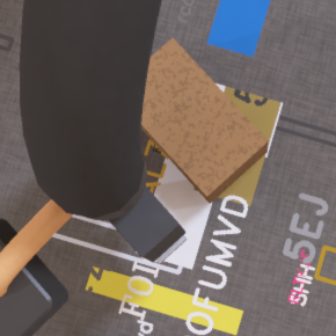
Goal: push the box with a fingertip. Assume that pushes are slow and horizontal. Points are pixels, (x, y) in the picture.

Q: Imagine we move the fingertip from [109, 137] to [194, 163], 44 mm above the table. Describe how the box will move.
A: It slides, and turns counterclockwise by about 15° (seen from above).
